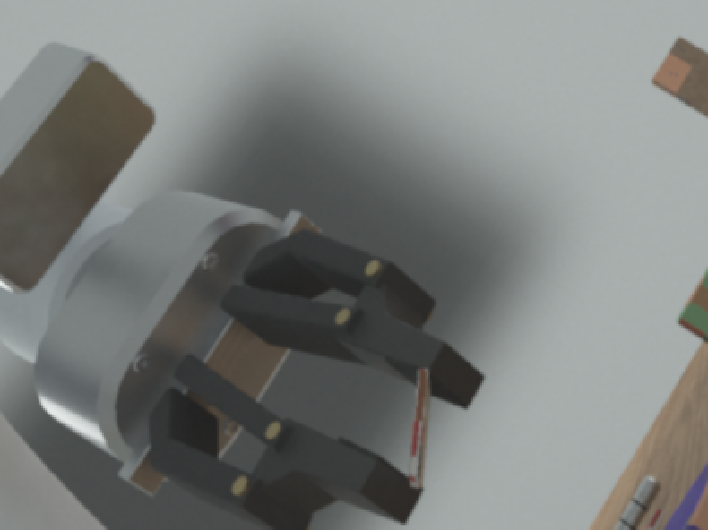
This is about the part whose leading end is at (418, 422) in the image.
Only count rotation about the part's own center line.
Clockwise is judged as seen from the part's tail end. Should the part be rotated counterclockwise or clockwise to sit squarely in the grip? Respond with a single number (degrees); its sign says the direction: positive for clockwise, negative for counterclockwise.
-25
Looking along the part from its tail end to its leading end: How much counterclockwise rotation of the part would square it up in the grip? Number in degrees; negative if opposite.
25
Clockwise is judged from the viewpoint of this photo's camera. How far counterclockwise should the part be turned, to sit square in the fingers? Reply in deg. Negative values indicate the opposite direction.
-25
